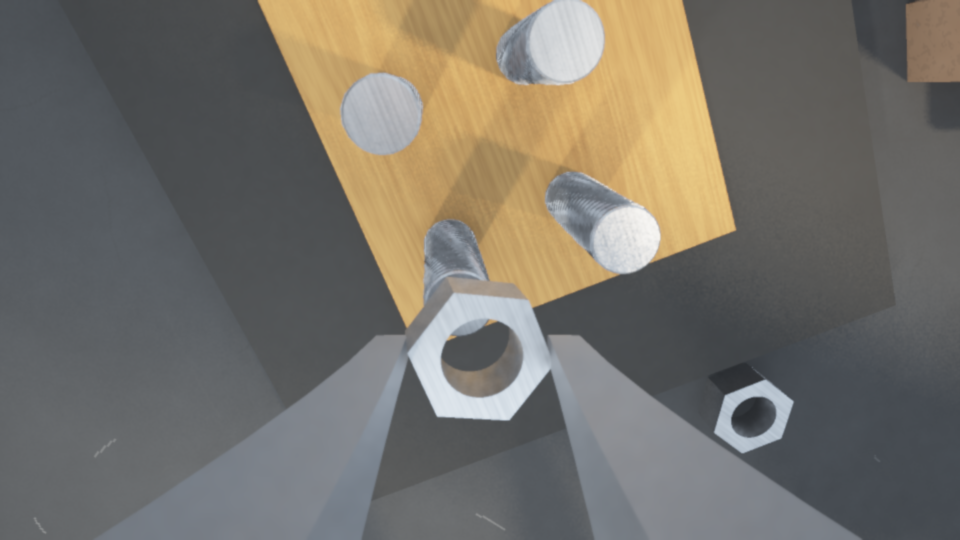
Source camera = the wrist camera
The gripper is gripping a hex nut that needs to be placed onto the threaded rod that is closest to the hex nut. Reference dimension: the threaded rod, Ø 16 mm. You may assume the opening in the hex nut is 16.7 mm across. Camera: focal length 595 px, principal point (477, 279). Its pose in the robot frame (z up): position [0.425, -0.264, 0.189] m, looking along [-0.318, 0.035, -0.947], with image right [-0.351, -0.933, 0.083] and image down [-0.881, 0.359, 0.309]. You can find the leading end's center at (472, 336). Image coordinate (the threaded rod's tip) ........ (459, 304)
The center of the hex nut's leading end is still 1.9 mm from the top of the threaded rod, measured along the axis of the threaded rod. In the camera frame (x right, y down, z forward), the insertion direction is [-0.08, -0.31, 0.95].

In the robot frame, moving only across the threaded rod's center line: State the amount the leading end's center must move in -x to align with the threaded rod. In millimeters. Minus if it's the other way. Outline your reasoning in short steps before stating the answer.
Move right ≈ -1.5 mm, along [-0.21, -0.98, 0.00]
Move away from the camera ≈ -7.0 mm, along [-0.98, 0.21, 0.00]
x: -1.5 × -0.21 + -7.0 × -0.98 = 7.2 mm
So: -7.2

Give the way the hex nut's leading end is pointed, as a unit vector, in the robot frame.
[-0.04, 0.10, -0.99]

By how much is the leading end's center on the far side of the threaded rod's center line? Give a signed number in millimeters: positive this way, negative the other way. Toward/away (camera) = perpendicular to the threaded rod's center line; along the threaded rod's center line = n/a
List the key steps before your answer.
Leading end at (472, 336), threaded rod at (459, 304)
Gap along the axis ≈ 1.9 mm
Pushed straight on, it lands at (471, 332)
Its miss has a component of 29.6 px away from the camera
Scale that way ≈ 4.21 px/mm
Offset = 29.6 / 4.21 = 7.0 mm
So: 7.0

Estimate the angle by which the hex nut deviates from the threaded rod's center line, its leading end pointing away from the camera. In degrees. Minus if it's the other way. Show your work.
Leading end at (472, 336)
10 mm back along its center line: (479, 352)
If it were straight, that would be at (475, 355)
The difference has a component of 2.6 px towards the camera
At about 4.47 px/mm, that's 2.6 / 4.47 = 0.6 mm
Its rear end leans asin(0.6 / 10) = 3° that way, so its leading end points away from the camera
So: 3
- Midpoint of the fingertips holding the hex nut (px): (477, 344)
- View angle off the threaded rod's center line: 21°
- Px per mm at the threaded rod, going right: 4.6
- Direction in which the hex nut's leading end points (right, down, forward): [-0.16, -0.24, 0.96]
